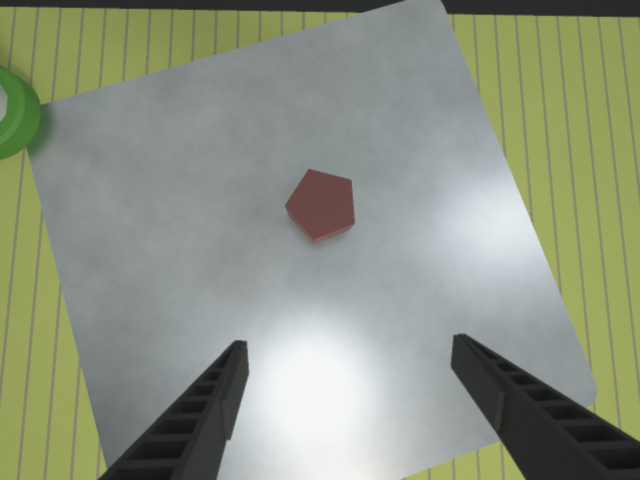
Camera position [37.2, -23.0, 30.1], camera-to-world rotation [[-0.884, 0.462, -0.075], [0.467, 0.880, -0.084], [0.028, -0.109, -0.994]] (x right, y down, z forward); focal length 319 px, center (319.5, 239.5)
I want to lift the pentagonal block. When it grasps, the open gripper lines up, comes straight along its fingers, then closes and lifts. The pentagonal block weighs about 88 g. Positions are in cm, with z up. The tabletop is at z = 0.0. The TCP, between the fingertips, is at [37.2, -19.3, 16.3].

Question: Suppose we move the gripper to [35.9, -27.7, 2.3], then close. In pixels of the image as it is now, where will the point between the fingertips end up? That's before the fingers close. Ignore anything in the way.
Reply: [299, 221]

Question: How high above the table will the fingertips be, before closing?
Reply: 2.3 cm

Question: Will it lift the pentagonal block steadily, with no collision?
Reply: No
